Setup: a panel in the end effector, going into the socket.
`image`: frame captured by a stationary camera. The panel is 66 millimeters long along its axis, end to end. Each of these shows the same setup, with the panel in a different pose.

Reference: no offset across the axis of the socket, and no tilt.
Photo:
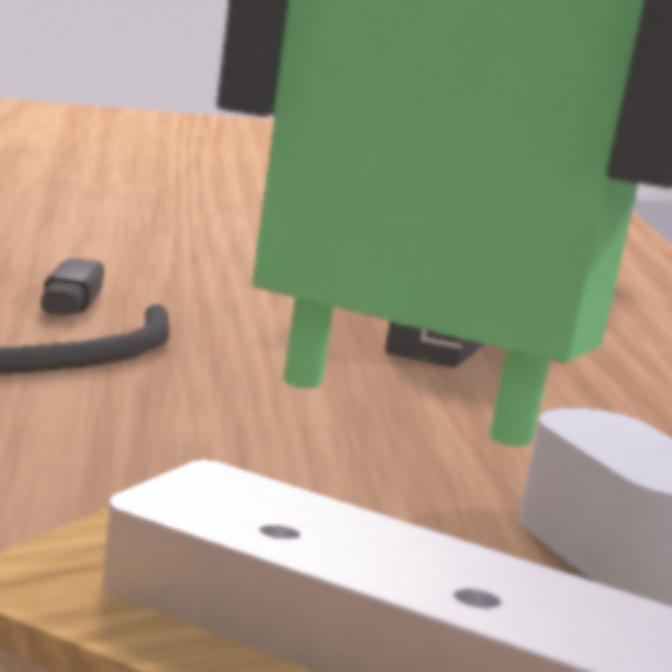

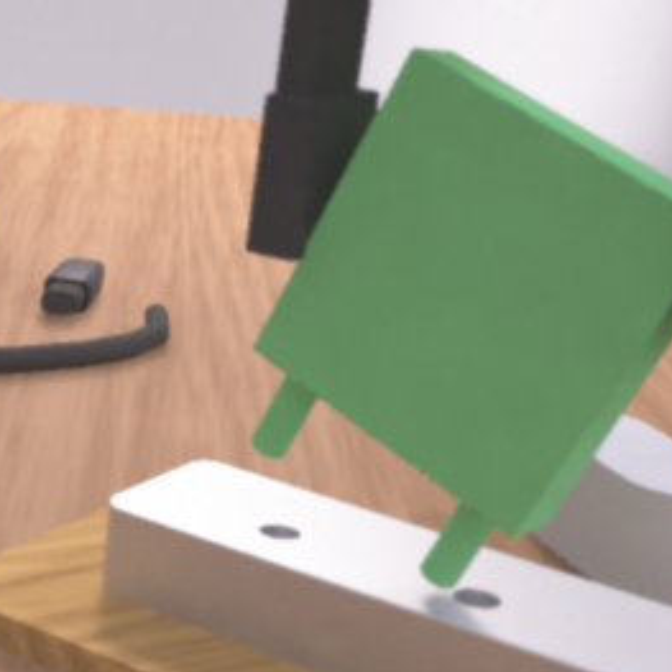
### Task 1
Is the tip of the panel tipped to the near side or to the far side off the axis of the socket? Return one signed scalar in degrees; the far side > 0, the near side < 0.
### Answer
3.6

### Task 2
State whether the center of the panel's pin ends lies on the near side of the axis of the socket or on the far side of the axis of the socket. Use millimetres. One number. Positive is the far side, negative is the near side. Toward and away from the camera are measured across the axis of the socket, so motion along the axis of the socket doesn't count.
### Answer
0

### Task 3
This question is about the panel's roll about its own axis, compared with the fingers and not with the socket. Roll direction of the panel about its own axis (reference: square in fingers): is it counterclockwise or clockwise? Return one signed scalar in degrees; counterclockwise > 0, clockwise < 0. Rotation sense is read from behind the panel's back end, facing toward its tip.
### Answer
-1.3

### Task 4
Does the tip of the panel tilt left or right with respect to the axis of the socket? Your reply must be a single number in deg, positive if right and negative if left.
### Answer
-19.5

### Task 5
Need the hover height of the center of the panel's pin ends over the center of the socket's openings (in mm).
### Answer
8

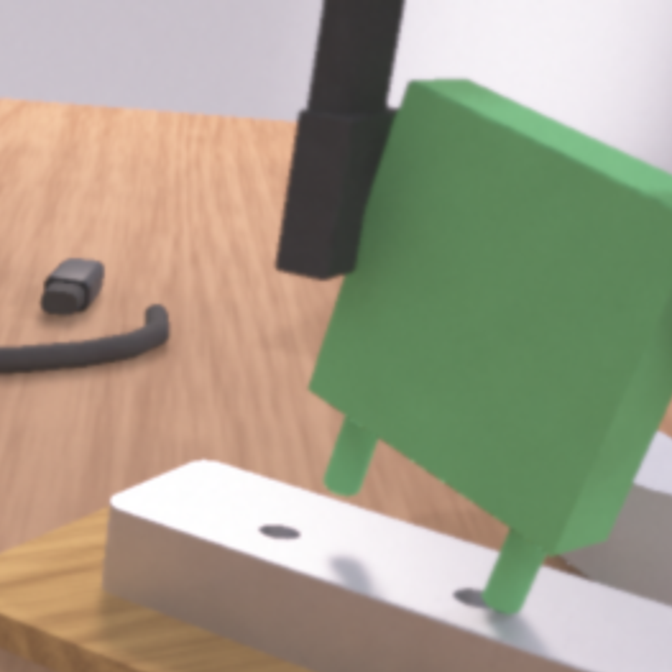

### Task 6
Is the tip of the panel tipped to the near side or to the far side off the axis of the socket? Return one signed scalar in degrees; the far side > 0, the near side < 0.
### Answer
6.6

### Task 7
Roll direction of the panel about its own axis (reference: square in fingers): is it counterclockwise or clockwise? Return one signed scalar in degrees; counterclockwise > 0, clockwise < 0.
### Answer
-17.9

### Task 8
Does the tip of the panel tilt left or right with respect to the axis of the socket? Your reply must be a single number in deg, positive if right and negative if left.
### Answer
-9.0

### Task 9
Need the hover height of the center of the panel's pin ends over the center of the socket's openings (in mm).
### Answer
4

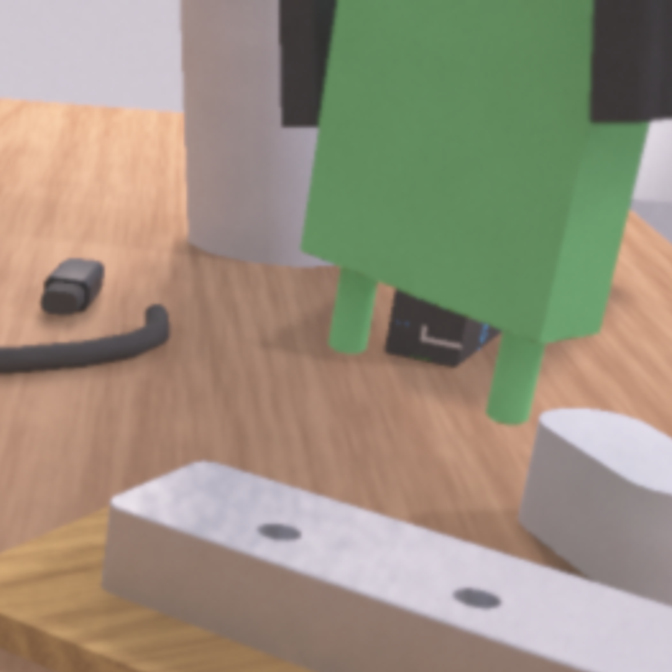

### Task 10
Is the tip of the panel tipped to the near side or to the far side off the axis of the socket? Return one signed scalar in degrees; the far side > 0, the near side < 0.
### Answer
1.9

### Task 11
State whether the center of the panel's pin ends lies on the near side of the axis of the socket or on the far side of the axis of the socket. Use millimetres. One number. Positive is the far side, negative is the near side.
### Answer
12

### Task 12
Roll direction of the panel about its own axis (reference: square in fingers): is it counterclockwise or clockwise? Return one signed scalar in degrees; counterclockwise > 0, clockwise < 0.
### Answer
3.9

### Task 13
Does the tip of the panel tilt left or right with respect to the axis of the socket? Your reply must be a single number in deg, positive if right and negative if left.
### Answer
-0.5

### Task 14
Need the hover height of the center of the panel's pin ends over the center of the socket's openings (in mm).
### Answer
27

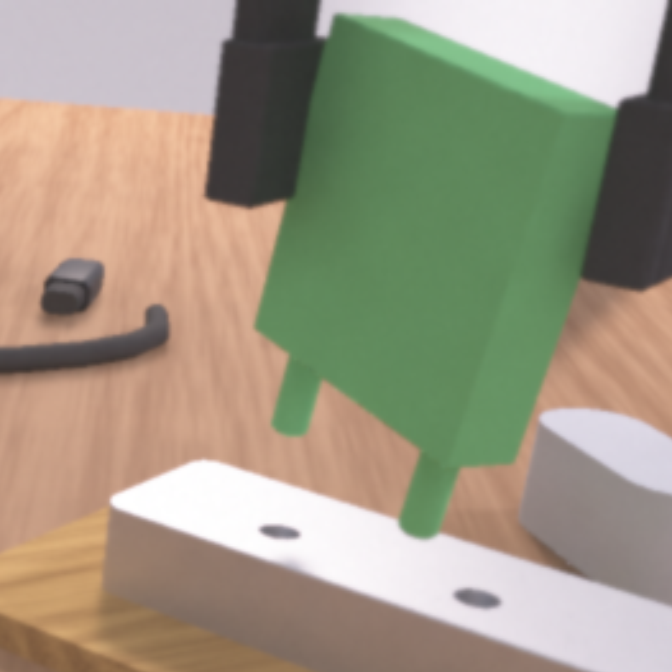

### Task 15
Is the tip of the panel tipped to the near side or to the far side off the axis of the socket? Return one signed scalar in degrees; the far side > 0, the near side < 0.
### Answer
3.6

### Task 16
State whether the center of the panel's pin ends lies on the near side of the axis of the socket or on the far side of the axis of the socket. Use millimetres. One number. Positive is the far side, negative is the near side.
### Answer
3

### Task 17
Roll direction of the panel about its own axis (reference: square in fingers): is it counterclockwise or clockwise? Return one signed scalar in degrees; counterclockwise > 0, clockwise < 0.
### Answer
-25.0

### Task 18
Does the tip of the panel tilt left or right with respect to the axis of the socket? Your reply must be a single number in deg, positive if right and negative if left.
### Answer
-6.5

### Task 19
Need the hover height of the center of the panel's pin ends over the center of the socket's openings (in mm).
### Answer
12

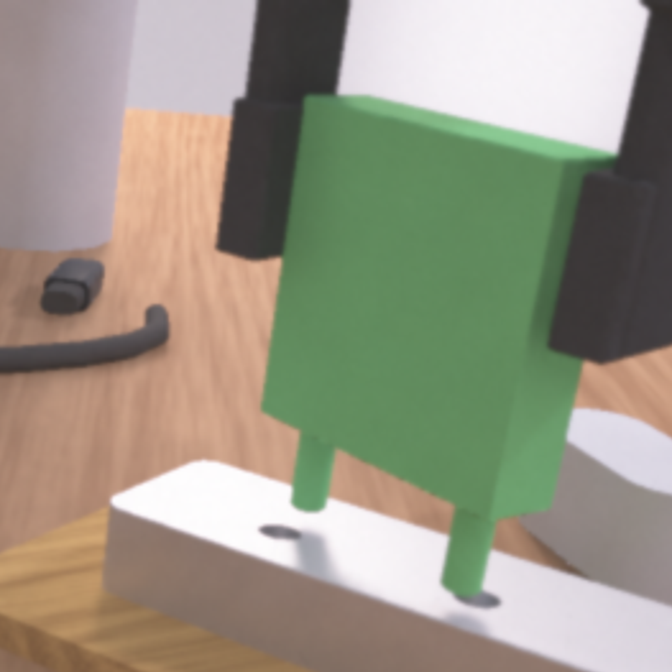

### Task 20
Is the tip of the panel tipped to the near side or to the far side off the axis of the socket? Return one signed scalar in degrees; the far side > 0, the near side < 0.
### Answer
0.0

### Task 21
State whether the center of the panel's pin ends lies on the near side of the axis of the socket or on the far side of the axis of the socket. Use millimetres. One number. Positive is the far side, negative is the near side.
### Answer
0

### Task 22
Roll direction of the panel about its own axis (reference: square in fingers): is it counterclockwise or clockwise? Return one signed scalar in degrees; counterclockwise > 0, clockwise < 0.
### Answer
-9.4

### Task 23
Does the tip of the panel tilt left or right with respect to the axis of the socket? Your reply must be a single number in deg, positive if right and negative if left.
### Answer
0.0

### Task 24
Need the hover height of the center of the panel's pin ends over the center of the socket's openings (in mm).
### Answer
3

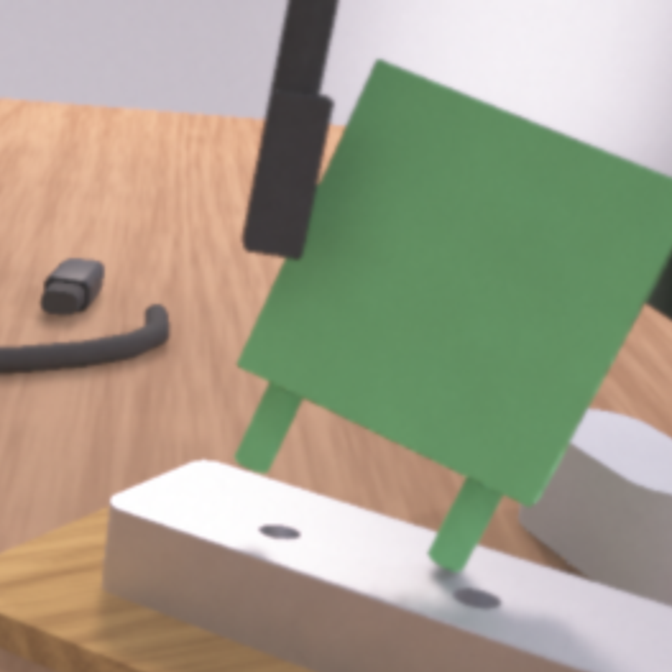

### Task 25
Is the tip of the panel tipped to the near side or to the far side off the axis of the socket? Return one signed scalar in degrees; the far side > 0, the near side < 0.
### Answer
-8.8

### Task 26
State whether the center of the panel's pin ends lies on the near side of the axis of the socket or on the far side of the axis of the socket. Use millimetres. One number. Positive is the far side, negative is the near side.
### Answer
6

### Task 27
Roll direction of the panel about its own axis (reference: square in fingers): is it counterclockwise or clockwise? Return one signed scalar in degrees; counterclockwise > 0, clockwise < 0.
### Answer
-16.5

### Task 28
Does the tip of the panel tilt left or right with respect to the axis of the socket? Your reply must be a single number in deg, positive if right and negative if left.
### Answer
-16.3

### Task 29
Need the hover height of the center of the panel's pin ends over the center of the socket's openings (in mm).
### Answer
5

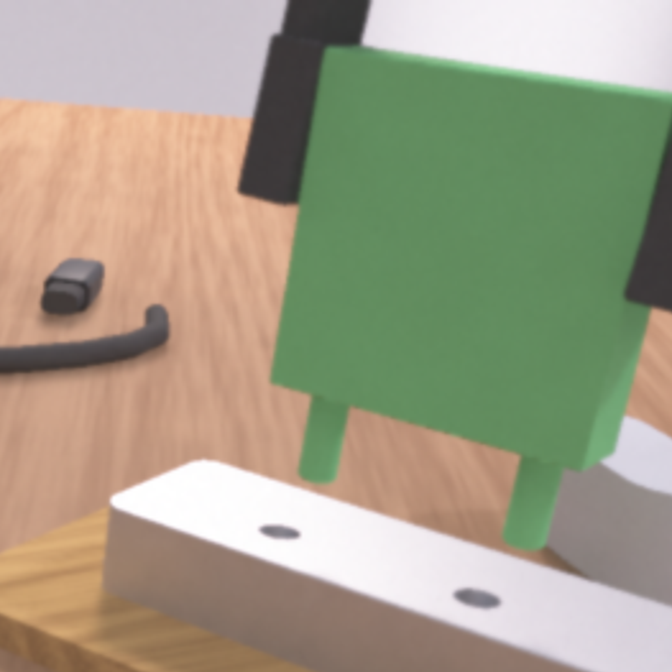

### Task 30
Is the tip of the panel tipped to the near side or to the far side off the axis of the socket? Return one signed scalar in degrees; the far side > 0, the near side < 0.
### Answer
-2.0

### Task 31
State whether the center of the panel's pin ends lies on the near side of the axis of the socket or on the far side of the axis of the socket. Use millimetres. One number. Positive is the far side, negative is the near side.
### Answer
-2

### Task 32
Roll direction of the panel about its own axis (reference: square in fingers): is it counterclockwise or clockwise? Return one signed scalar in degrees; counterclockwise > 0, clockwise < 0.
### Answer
0.0

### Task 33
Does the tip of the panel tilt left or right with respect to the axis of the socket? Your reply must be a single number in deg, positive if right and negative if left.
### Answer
-1.2

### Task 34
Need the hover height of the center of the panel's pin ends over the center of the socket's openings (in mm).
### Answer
11
